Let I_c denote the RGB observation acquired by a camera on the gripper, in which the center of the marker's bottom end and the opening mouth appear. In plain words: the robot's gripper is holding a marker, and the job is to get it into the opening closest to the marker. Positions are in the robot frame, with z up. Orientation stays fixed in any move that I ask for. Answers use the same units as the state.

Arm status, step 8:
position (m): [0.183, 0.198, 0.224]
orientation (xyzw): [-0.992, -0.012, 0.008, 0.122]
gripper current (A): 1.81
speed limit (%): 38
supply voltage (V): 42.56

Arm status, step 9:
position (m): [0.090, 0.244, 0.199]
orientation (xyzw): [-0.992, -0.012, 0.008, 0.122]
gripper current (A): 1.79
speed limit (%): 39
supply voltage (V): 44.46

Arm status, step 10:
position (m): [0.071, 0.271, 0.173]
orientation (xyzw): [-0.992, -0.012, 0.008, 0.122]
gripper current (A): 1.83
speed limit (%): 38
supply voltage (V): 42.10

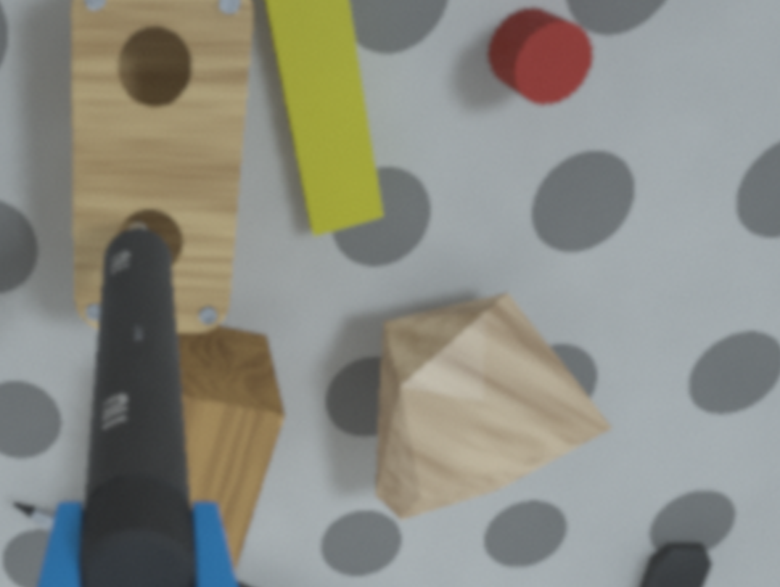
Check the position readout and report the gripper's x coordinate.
0.071
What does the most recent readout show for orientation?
[-0.992, -0.012, 0.008, 0.122]
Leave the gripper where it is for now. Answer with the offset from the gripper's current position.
[0.000, 0.000, 0.000]
